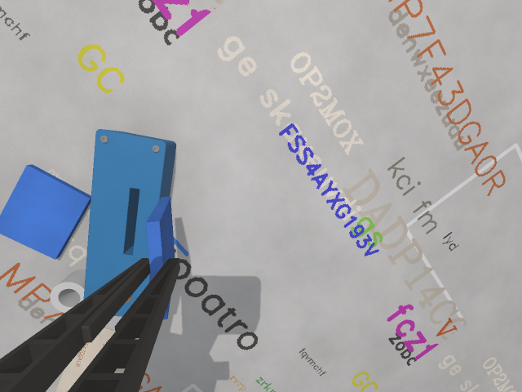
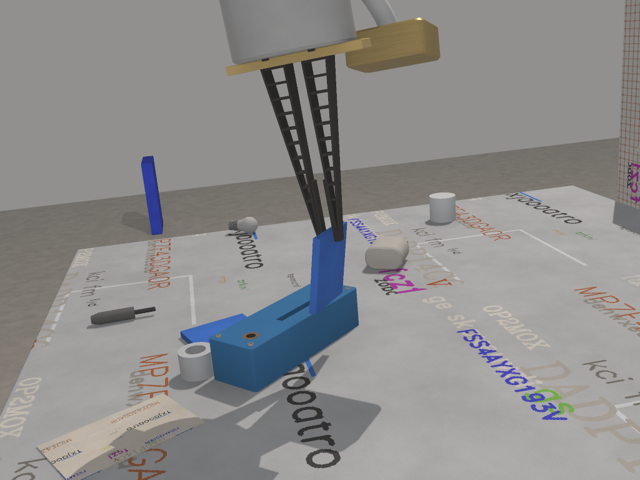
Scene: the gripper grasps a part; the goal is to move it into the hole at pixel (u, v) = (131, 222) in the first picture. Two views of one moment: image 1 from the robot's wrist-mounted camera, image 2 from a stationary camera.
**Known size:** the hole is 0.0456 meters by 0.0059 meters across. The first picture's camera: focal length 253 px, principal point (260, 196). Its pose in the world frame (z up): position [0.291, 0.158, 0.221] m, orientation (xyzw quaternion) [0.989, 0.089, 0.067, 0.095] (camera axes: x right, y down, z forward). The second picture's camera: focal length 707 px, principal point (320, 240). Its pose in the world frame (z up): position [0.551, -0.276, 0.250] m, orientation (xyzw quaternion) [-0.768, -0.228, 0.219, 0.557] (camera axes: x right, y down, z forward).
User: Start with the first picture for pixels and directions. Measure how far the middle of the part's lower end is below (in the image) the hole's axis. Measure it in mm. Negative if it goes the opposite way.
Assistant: 4.0

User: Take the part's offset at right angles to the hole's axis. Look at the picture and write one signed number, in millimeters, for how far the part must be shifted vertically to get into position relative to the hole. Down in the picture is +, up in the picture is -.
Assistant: -4.0 mm

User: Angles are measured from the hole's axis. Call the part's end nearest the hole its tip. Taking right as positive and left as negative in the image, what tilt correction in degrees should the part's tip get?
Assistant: 8°

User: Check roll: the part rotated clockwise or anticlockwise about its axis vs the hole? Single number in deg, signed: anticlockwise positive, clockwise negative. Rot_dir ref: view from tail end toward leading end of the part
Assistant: 11

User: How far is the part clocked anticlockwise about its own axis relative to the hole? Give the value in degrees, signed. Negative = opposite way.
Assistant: 11
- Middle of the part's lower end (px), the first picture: (168, 231)
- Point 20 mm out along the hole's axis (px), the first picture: (117, 233)
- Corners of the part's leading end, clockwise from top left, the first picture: (161, 196), (170, 196), (175, 264), (166, 265)
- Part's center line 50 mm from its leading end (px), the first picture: (158, 267)
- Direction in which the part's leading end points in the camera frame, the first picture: [-0.26, -0.19, 0.95]
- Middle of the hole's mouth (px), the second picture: (298, 308)
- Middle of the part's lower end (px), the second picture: (326, 302)
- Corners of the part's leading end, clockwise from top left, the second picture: (309, 313), (335, 290), (342, 292), (315, 315)
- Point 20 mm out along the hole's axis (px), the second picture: (296, 283)
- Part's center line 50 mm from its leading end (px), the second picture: (330, 236)
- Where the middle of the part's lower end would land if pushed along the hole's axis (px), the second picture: (327, 314)
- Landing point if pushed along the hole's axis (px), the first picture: (171, 227)

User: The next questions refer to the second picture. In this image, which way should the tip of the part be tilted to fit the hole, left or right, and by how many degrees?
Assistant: Right, 7 degrees

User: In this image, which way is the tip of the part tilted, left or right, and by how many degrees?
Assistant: Left, 7 degrees
